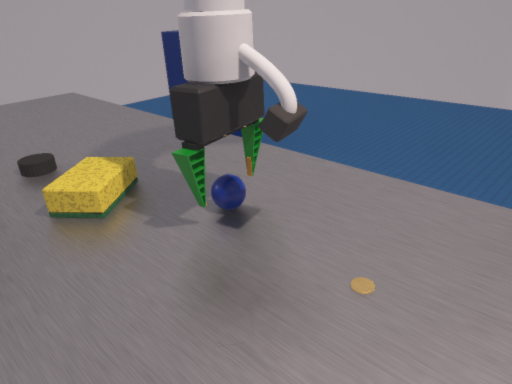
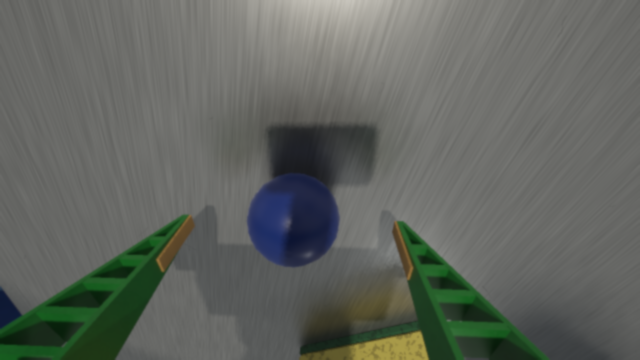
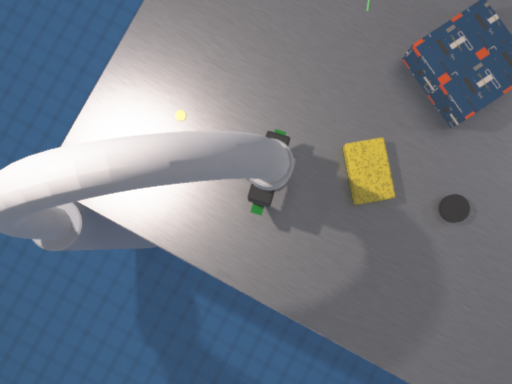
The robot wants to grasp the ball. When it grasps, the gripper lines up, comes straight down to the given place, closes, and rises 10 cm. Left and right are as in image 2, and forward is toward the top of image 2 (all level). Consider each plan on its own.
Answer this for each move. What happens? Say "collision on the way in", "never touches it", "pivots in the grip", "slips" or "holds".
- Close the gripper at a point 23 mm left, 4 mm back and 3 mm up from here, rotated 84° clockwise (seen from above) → never touches it
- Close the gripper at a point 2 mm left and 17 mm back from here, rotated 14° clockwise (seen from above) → slips
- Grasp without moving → holds
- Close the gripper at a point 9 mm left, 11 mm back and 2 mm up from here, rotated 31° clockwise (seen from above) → slips
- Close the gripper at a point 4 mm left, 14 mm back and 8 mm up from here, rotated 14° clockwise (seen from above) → slips
